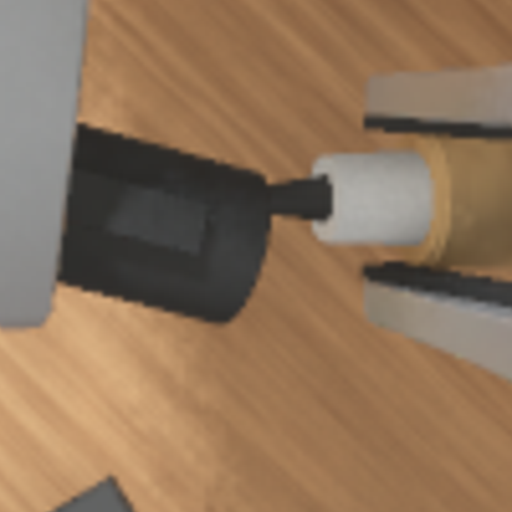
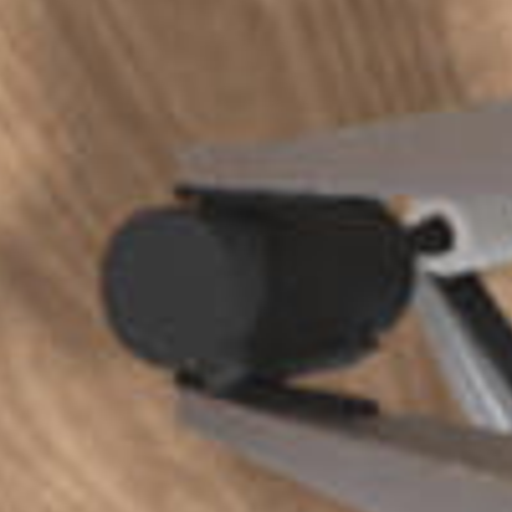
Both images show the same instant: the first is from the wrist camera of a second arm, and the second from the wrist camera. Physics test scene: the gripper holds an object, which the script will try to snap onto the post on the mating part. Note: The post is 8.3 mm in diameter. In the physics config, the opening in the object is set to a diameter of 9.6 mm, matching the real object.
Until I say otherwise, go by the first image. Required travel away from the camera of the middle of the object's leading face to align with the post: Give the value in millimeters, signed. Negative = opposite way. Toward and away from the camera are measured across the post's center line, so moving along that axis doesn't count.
-0.7

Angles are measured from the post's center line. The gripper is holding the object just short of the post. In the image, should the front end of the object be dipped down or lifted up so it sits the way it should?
up

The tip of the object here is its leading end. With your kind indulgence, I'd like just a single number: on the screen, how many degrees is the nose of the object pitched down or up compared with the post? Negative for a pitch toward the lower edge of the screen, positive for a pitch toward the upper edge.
-15°
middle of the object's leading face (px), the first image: [240, 249]
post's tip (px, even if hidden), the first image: [264, 199]
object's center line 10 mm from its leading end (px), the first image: [130, 219]
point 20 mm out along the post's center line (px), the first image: [36, 200]
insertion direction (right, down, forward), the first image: [0.97, 0.01, 0.23]
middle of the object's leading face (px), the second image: [353, 267]
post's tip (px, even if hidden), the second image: [398, 246]
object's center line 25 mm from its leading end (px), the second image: [198, 283]
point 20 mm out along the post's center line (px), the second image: [242, 290]
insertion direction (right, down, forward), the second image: [0.82, -0.16, 0.55]
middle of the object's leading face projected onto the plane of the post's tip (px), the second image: [368, 262]
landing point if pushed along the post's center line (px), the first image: [263, 248]

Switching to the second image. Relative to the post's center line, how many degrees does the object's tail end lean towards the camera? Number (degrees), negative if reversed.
14

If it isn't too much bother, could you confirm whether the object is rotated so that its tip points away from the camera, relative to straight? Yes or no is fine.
Yes

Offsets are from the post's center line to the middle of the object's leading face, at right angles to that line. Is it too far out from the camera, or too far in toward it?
Too far out from the camera, 4.2 mm.

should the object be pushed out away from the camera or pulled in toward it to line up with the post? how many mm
pulled in toward the camera, 4.2 mm
